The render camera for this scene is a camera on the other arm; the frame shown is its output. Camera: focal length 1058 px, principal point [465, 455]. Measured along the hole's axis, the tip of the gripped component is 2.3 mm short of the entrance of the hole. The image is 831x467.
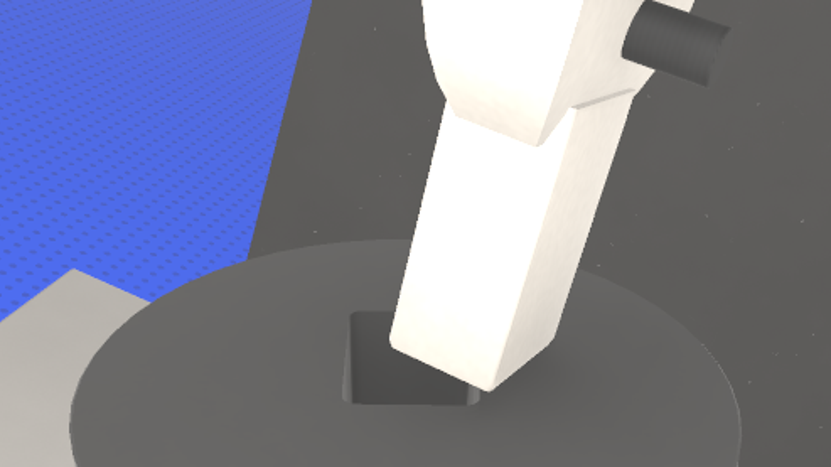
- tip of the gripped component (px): [473, 345]
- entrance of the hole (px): [411, 355]
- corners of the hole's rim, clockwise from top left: [349, 310], [472, 312], [480, 405], [340, 403]
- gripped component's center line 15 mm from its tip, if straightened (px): [482, 174]
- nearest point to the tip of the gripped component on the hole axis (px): [411, 332]
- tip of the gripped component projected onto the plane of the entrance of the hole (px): [472, 368]
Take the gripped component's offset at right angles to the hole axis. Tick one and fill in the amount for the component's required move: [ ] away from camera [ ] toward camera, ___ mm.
Away from camera, 1.8 mm
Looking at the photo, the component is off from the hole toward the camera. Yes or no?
Yes
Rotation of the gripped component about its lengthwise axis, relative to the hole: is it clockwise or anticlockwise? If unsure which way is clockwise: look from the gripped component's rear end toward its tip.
clockwise
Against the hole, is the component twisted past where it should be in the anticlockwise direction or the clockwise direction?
clockwise
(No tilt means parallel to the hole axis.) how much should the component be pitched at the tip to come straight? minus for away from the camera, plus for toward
-5°
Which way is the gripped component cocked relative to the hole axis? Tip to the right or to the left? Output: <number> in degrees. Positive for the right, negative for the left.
-12
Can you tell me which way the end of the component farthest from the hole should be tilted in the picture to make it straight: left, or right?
Left
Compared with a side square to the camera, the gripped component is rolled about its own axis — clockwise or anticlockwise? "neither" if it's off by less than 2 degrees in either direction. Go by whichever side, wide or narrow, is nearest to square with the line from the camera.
clockwise
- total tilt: 13 degrees
